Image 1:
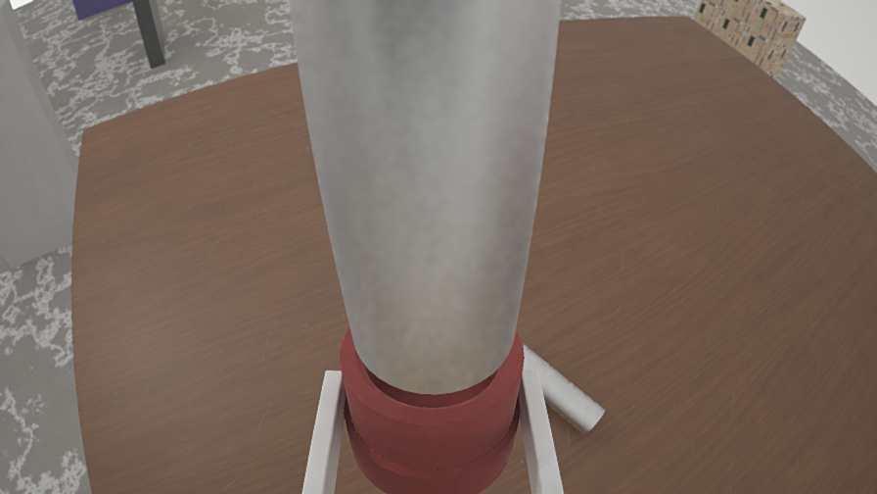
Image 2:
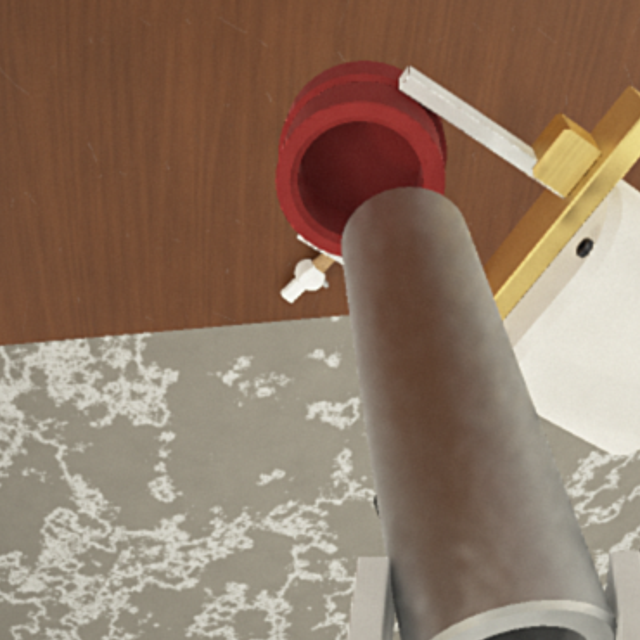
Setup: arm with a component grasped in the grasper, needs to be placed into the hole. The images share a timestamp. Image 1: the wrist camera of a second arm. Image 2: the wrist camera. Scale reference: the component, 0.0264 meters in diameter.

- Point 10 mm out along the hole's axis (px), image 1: (431, 311)
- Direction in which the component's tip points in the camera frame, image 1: [0.01, 0.74, 0.68]
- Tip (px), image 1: (433, 323)
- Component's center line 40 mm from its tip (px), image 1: (427, 86)
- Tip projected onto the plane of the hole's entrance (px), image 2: (403, 209)
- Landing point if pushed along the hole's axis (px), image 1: (433, 391)
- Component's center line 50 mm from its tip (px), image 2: (446, 408)
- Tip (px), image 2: (405, 243)
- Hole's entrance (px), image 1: (431, 347)
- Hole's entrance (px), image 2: (360, 183)
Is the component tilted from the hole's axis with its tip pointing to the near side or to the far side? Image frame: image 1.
Far side
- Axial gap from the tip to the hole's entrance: 17.8 mm
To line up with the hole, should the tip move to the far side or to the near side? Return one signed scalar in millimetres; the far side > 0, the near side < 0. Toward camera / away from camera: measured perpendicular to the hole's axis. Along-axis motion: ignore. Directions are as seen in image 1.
11.5
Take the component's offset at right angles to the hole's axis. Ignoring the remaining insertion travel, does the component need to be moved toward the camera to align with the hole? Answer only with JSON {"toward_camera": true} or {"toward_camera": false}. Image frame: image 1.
{"toward_camera": false}
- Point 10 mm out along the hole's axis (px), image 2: (358, 201)
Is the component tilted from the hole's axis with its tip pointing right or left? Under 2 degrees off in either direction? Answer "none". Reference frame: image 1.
none
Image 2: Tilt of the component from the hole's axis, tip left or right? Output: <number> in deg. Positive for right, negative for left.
-6.3
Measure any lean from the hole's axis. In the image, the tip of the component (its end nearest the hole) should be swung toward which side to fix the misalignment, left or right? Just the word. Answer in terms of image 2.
right
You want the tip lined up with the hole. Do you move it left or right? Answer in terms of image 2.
Left
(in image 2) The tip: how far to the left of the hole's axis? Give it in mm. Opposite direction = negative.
-9.8
